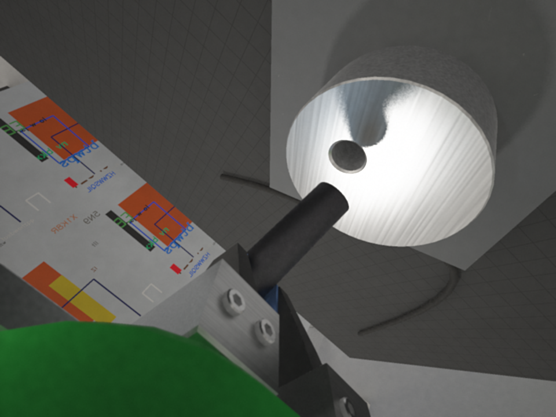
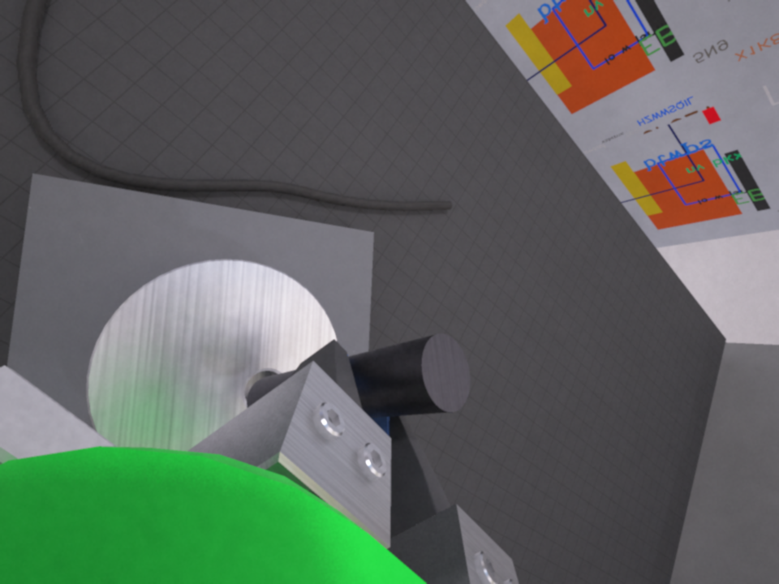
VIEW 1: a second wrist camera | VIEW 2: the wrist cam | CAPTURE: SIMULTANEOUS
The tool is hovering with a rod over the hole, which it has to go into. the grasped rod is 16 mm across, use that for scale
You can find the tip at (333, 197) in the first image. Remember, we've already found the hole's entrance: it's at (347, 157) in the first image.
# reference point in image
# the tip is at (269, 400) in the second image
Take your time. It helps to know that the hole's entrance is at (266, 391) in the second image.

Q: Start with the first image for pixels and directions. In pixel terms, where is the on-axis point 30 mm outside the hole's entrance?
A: (320, 198)
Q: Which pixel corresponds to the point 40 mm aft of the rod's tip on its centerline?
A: (262, 267)
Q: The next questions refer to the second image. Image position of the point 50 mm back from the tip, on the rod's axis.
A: (364, 385)
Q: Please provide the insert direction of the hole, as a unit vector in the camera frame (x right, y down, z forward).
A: [-0.48, 0.06, 0.88]
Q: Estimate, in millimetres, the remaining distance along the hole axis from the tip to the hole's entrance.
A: 25.6 mm
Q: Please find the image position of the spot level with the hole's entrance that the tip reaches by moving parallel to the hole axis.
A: (256, 388)
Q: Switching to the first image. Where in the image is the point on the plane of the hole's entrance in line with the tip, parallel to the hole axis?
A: (354, 162)
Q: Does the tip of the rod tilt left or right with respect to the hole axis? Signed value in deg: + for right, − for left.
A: 12.4
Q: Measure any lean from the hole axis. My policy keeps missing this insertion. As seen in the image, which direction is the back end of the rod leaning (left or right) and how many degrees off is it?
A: Left, 12.4 degrees
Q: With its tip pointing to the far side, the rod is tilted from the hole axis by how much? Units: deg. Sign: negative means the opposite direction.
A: -17.3
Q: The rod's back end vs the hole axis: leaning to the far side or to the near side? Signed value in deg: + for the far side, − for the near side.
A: 17.3
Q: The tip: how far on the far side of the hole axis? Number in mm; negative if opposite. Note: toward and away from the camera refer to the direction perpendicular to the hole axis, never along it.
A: 0.5
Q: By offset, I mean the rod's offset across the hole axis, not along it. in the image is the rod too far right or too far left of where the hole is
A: too far right
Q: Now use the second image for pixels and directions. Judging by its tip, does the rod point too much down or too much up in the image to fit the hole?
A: down
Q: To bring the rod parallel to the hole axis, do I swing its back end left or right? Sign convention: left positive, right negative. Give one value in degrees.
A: 16.4
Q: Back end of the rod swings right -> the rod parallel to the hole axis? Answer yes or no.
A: No
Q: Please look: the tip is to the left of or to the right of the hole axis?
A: Left
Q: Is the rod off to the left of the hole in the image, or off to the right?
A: It's off to the left.
